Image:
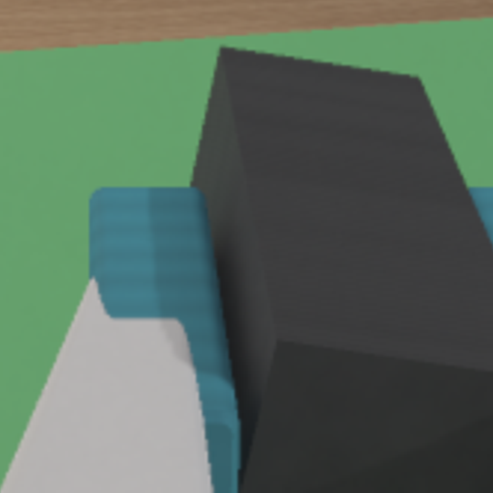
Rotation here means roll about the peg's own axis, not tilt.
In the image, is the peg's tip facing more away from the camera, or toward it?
Away
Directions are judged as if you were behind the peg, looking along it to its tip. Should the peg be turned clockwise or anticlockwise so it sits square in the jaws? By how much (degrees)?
Anticlockwise, 10°
